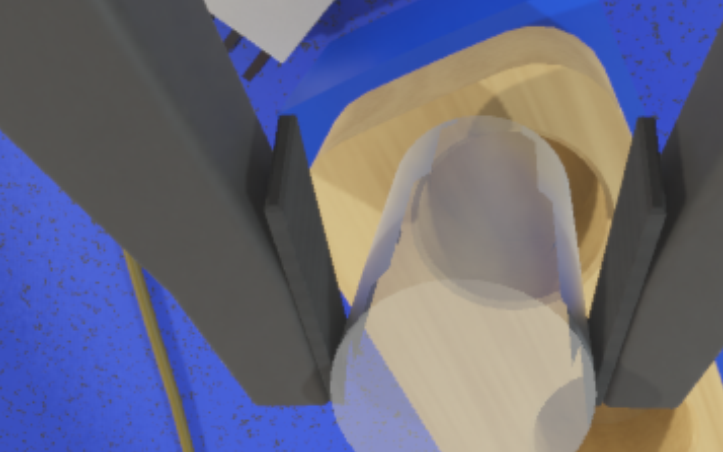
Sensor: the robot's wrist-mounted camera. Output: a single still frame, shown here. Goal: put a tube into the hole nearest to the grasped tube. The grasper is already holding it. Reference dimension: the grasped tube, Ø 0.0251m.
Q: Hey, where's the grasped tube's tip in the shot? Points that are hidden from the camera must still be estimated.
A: (481, 196)

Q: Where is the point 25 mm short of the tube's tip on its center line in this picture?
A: (474, 272)

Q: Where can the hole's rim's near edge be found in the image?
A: (516, 134)

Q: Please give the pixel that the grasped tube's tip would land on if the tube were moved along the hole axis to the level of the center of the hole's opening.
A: (482, 181)

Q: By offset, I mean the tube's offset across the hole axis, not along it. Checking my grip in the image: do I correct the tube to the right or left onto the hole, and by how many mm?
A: Right, 5 mm

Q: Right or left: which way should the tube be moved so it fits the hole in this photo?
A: right

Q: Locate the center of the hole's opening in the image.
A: (512, 222)

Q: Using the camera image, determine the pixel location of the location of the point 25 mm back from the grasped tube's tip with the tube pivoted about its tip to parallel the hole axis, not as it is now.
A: (475, 278)

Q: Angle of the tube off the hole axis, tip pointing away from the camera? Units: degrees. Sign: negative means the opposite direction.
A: 2

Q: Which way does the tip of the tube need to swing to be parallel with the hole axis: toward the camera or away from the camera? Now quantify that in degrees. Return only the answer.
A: 2° toward

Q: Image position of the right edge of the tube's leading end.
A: (560, 199)

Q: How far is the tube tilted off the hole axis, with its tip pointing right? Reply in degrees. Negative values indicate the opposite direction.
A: 1

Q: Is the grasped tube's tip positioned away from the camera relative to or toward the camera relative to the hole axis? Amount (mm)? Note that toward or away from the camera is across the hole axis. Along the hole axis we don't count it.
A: 7 mm toward

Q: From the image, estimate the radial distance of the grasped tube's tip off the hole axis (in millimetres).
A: 8
